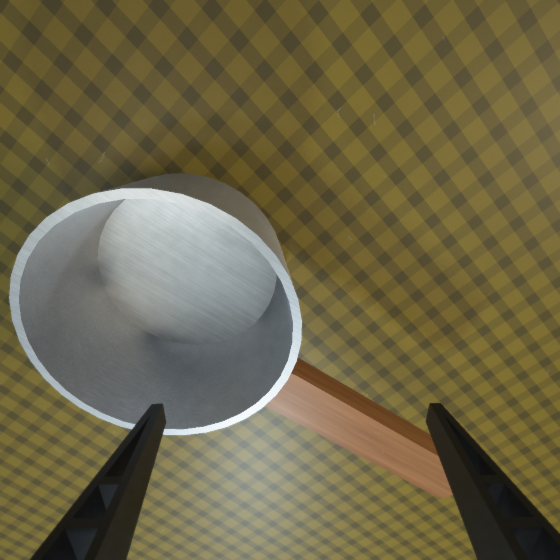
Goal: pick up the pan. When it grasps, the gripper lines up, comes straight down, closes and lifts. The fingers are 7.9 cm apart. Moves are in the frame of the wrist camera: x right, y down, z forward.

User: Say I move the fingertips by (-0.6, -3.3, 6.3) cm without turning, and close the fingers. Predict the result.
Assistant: It's held firmly, and lifts cleanly.

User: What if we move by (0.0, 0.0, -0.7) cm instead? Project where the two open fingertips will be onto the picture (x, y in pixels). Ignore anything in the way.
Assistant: (157, 421) and (437, 420)

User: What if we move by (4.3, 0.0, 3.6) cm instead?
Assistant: (299, 382) and (501, 381)

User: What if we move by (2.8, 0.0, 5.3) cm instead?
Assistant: (263, 372) and (445, 371)

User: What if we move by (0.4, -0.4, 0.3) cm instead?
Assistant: (179, 396) and (435, 395)

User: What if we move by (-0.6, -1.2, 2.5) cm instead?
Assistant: (168, 357) and (385, 356)
